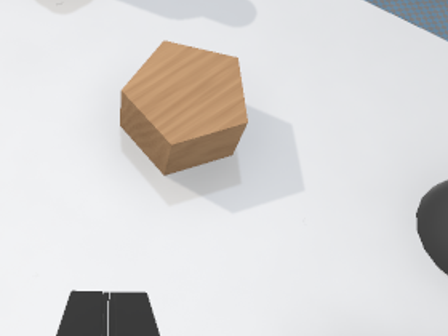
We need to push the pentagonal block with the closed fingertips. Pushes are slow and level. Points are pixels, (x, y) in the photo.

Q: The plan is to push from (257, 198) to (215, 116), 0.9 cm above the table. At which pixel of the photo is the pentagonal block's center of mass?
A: (183, 108)

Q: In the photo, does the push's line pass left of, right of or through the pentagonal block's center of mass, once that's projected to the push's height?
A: Right of it

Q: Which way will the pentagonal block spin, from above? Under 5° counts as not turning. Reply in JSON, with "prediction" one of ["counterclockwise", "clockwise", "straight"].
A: {"prediction": "counterclockwise"}
